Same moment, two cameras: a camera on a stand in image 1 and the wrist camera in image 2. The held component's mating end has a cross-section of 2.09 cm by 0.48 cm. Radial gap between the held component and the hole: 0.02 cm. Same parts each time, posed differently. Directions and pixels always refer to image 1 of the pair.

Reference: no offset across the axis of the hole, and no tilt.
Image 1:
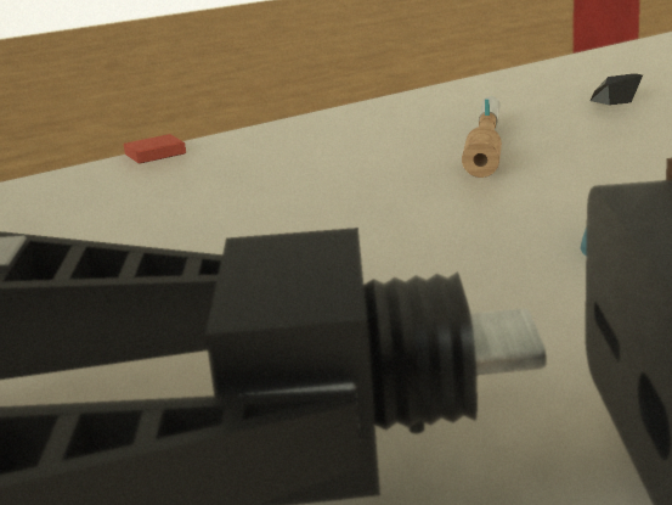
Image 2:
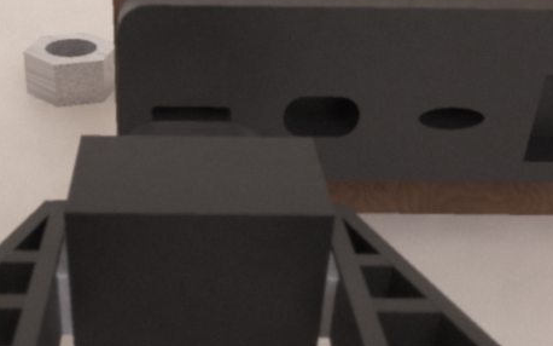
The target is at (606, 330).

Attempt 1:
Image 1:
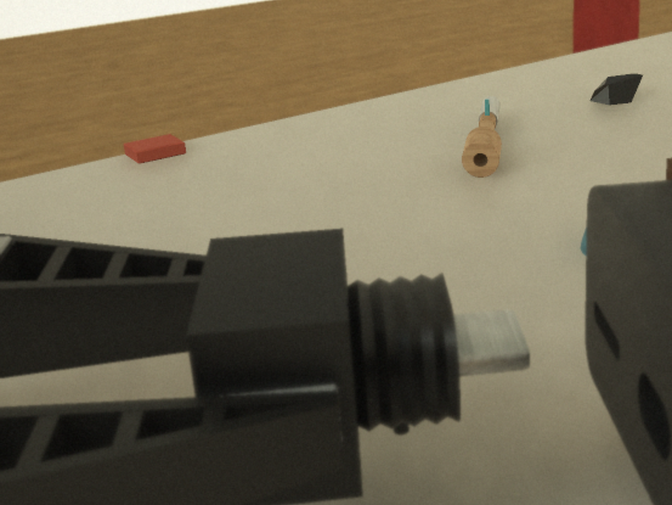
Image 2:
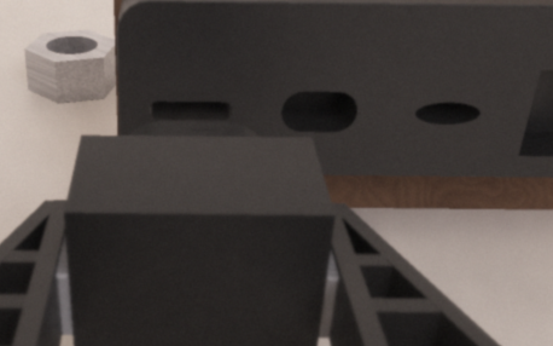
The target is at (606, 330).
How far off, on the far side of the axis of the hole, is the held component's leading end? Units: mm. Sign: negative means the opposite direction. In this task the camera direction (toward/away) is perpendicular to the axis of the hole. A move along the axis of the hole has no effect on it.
0
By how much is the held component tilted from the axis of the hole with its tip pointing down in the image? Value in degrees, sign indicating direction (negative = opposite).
0
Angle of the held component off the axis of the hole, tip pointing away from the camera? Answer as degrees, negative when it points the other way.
0
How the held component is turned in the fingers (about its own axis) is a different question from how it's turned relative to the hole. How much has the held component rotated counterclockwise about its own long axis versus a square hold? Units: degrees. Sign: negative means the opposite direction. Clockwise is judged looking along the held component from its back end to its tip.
0
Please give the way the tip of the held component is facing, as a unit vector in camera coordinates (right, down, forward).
[0.99, -0.08, 0.13]

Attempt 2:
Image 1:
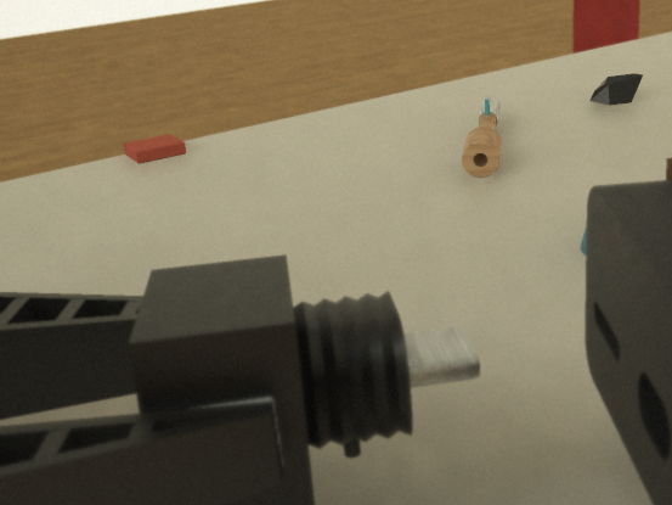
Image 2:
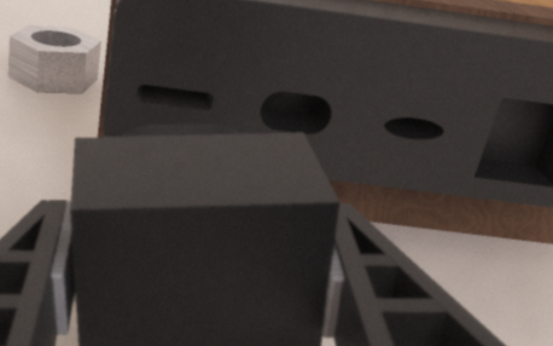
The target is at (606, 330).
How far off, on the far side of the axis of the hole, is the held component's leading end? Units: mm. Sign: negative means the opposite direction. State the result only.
+1
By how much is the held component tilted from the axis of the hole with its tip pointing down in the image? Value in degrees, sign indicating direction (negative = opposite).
-2
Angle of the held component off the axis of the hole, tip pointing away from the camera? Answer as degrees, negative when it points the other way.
+4
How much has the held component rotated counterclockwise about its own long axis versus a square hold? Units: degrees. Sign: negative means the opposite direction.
0
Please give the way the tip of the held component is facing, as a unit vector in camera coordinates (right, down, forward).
[0.97, -0.11, 0.20]

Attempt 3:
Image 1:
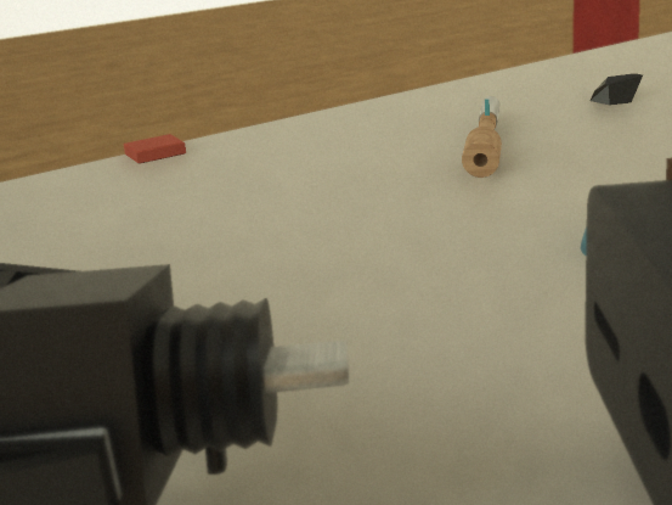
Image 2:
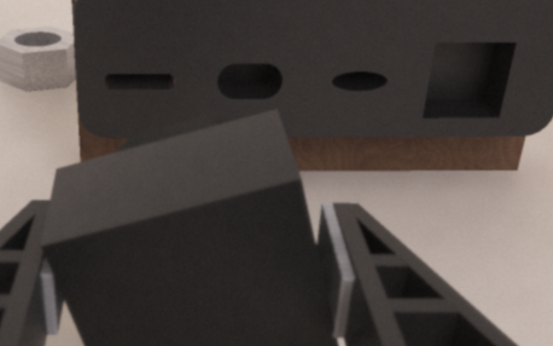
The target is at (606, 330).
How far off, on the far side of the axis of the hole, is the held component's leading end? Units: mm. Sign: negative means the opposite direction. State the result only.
-12
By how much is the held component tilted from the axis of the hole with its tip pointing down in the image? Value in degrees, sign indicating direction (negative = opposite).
0
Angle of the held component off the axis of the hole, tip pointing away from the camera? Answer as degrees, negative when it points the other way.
0
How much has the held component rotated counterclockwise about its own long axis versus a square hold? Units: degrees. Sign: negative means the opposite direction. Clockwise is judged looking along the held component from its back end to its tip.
+16
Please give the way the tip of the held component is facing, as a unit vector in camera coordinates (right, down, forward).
[0.99, -0.08, 0.13]

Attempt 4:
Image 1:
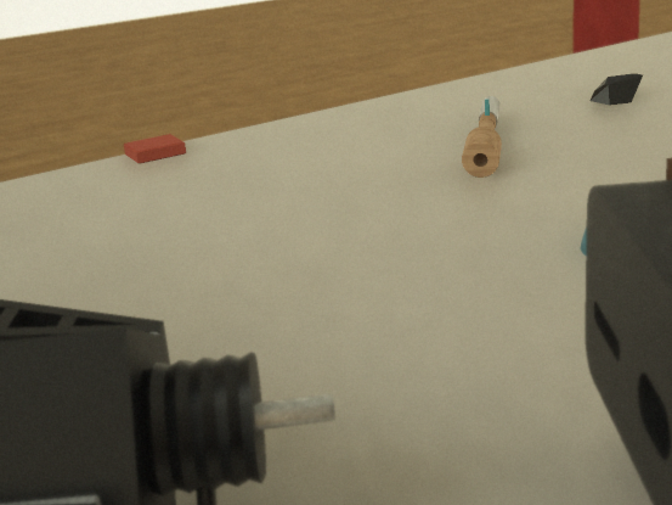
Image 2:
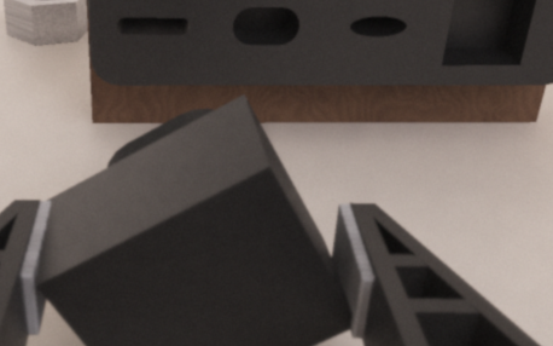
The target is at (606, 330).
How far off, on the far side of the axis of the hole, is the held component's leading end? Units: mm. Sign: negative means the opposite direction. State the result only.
0
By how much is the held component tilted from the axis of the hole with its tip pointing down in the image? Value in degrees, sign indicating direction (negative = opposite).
-1
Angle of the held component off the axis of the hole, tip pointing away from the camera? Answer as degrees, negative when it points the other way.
+2
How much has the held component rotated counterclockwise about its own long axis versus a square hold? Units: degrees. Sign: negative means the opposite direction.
+30
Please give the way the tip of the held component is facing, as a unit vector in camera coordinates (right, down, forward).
[0.98, -0.09, 0.17]
